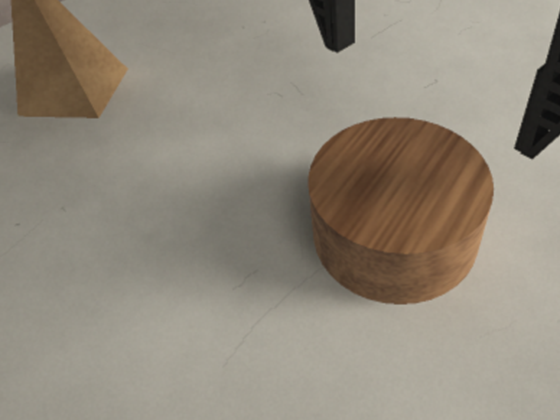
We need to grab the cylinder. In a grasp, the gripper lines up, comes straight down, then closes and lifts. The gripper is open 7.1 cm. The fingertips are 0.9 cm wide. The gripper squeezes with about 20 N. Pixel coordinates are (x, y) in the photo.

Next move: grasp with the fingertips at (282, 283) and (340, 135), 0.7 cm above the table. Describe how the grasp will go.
It slips out as the fingers close.
